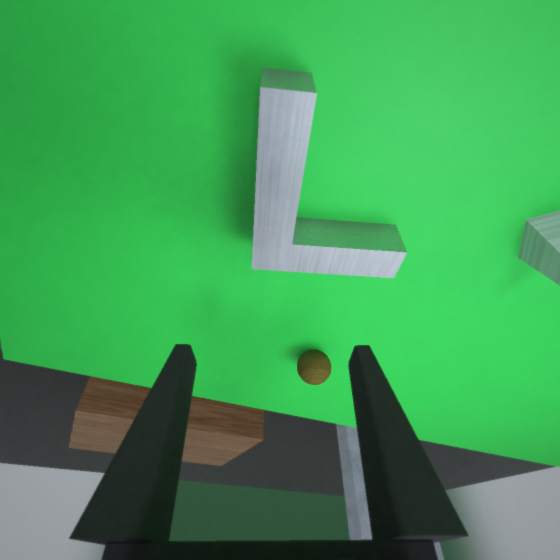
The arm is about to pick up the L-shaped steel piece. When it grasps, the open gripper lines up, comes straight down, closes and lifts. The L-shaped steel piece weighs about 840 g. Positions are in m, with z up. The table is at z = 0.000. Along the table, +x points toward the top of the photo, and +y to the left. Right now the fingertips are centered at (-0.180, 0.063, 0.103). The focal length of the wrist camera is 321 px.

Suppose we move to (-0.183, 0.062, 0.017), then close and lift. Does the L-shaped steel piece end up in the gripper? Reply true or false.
false

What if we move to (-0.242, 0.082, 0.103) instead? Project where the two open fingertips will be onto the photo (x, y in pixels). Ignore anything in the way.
(181, 410) and (299, 410)

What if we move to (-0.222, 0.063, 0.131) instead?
(201, 457) and (345, 457)

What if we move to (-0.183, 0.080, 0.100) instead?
(155, 351) and (307, 351)
